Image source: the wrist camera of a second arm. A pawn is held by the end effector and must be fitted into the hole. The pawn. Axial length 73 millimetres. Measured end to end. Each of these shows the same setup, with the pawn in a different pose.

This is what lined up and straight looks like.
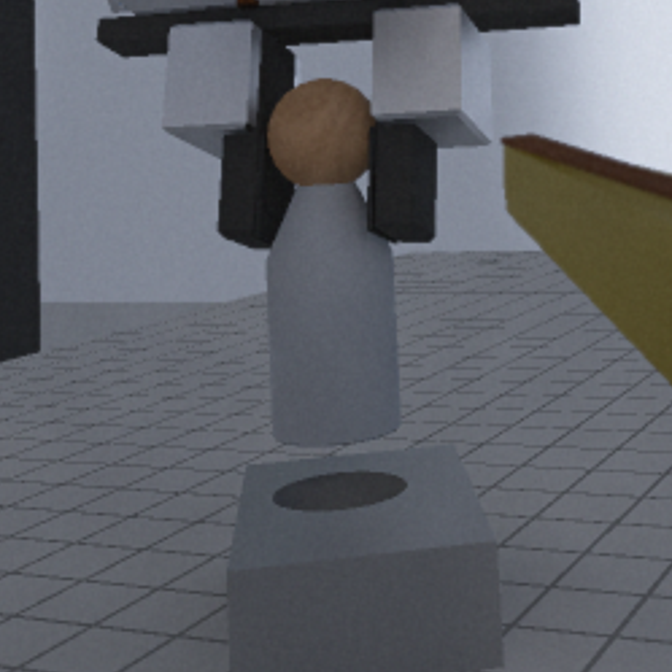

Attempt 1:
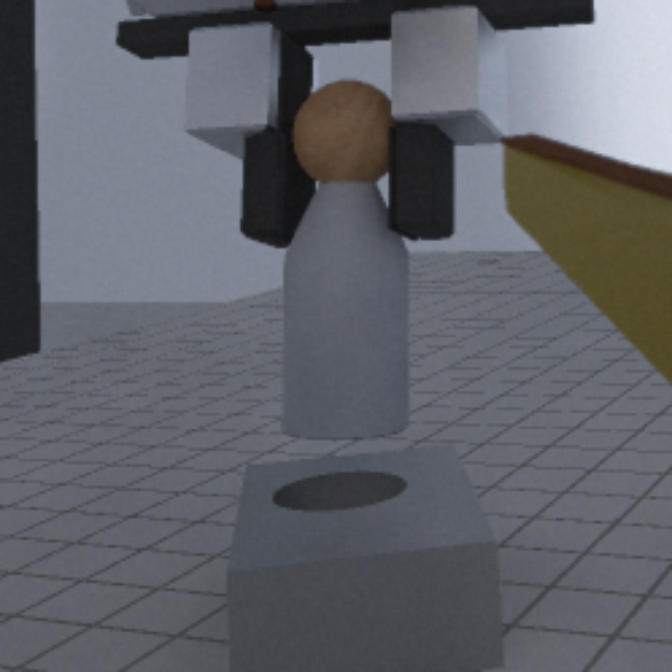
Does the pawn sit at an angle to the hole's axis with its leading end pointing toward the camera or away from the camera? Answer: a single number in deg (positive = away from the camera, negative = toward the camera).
-3

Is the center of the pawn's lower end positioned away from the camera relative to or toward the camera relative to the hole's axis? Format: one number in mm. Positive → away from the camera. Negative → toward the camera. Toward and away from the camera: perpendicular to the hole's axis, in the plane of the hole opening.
2

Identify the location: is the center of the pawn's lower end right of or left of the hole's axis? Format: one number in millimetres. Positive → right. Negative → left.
2
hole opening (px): [340, 490]
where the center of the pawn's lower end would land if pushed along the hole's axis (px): [348, 487]

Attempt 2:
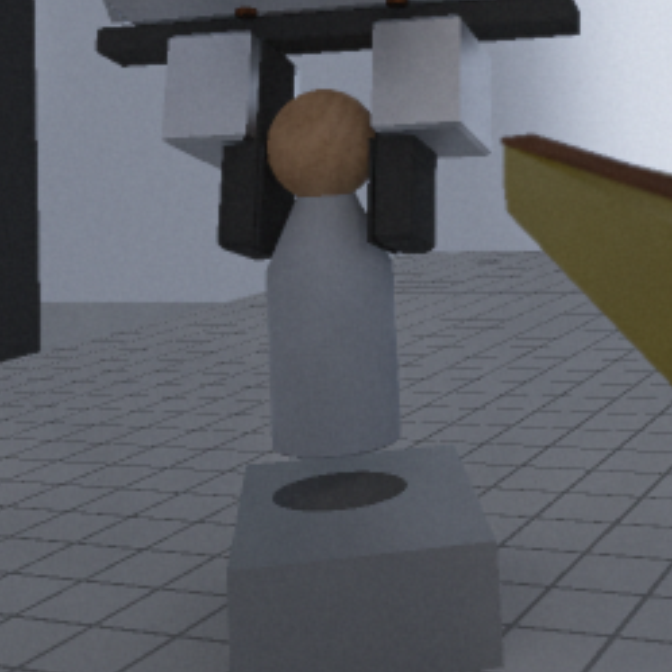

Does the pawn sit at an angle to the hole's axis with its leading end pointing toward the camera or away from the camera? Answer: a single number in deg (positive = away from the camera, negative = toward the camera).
0

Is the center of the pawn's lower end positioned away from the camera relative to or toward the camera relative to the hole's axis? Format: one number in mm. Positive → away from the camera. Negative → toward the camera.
0

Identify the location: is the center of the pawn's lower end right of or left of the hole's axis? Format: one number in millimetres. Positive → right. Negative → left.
0
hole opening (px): [340, 490]
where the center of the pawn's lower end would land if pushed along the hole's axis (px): [339, 490]

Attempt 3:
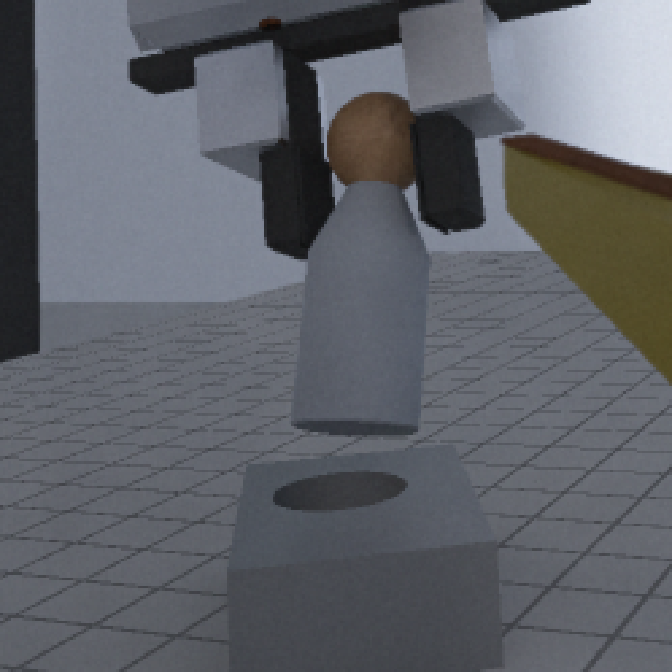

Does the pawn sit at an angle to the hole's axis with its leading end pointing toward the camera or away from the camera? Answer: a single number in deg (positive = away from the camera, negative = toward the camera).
-19

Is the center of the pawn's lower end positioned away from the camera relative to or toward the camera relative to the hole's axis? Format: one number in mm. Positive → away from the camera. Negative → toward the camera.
-3

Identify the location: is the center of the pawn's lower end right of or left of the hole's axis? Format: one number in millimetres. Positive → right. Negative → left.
4
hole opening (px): [340, 490]
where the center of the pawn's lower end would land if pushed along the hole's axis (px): [357, 492]

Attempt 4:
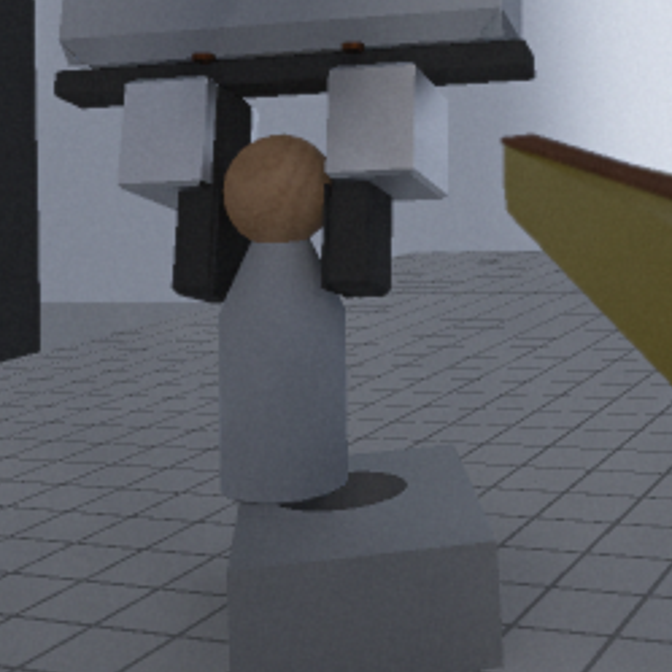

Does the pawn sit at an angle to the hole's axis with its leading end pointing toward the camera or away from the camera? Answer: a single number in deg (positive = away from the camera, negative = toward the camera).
2

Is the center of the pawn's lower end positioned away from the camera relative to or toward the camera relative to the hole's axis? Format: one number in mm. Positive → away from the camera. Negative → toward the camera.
6

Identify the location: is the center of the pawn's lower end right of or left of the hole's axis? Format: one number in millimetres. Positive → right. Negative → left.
-11
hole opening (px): [340, 490]
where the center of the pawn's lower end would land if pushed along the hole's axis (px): [284, 487]

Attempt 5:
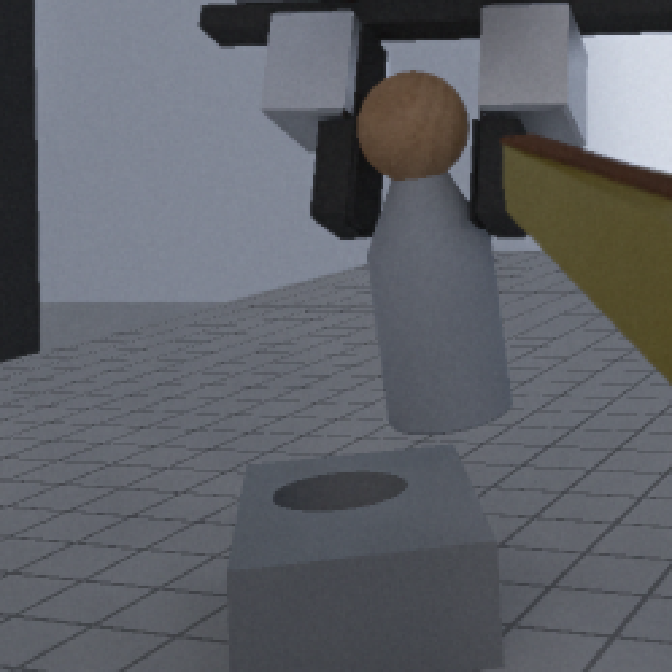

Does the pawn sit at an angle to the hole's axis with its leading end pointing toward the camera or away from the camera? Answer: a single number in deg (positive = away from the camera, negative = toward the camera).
4

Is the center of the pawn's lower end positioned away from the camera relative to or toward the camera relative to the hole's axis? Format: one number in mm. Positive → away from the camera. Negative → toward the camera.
3

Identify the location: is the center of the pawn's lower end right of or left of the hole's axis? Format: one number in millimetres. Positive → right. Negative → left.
24
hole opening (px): [340, 490]
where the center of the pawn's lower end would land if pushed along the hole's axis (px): [454, 475]

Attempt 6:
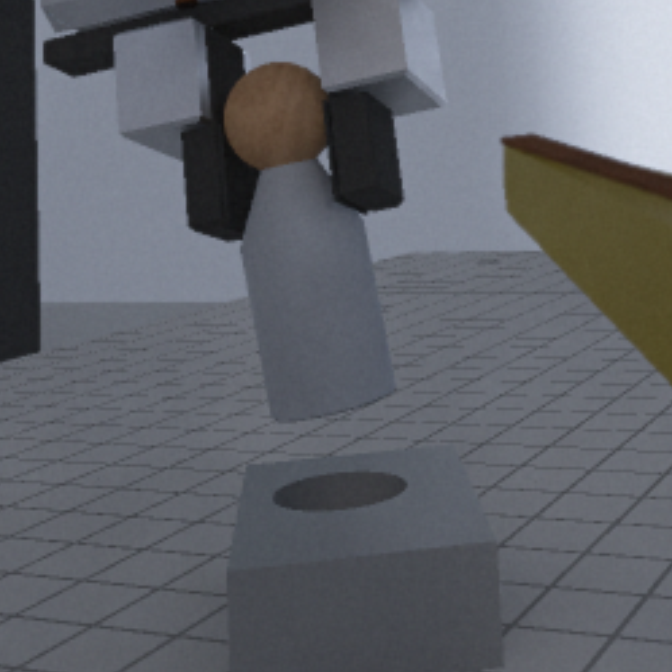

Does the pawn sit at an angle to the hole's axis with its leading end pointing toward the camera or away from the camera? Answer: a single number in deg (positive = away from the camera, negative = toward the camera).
-2

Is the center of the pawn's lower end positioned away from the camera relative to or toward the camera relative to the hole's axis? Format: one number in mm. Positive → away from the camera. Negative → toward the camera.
3

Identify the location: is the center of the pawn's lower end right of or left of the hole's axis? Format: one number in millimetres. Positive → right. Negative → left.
0
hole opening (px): [340, 490]
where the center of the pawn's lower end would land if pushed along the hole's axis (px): [338, 486]
